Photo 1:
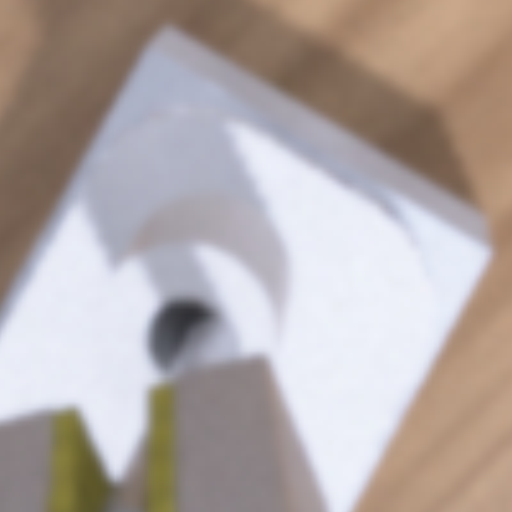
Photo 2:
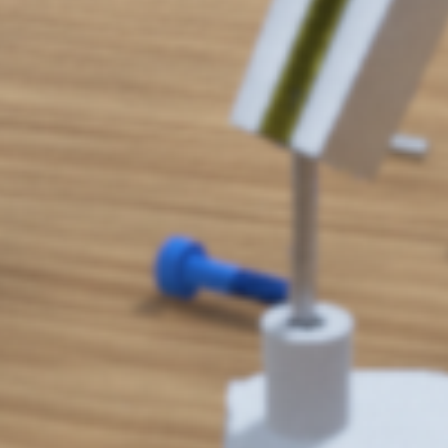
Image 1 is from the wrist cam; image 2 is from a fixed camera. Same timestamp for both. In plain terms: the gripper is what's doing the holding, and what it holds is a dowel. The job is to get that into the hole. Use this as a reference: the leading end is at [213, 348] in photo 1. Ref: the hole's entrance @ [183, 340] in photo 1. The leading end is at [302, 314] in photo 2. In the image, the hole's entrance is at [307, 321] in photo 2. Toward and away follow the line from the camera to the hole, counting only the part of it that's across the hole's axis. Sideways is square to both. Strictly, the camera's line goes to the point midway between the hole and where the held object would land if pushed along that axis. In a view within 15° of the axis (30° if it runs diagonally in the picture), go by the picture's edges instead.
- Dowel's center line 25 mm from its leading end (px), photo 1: [157, 477]
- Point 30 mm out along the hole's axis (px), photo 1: [117, 497]
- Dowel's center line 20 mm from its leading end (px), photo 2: [304, 192]
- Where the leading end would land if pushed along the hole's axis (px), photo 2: [302, 316]
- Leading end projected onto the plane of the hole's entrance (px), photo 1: [214, 347]

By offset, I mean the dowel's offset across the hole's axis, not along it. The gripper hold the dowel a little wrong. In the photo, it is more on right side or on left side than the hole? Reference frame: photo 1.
Right side

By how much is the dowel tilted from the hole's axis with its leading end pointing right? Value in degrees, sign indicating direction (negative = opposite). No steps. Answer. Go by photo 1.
1

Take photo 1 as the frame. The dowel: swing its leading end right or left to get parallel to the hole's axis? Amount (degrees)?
Left, 1°

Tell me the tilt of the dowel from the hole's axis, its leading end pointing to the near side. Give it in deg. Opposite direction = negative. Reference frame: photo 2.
-1

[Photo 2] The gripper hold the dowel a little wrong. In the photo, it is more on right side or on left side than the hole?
Left side

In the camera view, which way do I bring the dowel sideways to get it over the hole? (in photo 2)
To the right
